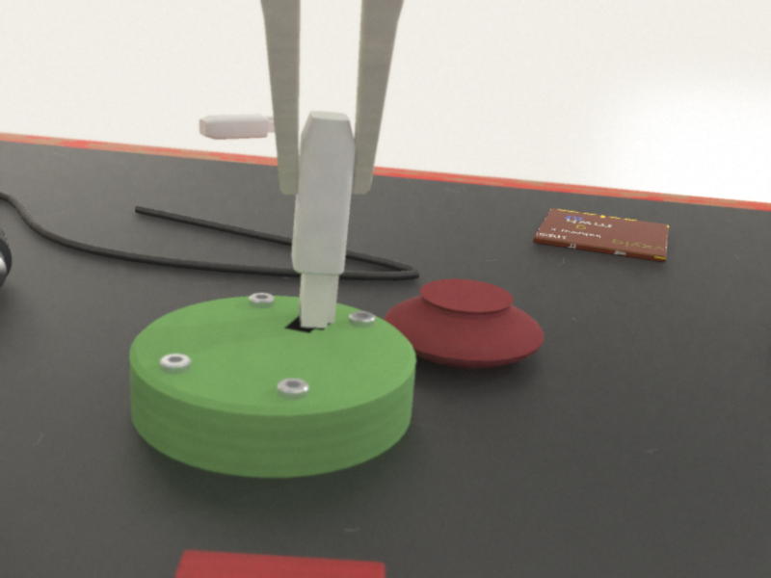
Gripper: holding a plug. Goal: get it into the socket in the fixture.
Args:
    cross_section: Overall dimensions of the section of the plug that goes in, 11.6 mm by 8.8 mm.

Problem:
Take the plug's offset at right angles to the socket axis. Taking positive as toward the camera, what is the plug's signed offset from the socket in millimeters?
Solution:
-2 mm

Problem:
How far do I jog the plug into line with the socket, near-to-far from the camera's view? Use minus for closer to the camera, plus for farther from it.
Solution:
-2 mm

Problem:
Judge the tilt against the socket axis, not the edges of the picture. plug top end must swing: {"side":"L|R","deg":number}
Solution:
{"side":"L","deg":2}

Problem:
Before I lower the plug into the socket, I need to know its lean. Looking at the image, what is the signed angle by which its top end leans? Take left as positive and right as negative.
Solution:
-2°

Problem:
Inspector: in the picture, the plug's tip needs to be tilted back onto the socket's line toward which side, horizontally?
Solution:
Right

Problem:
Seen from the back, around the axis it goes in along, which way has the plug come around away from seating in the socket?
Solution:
Counterclockwise

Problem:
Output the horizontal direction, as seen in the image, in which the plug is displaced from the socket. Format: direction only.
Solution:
right
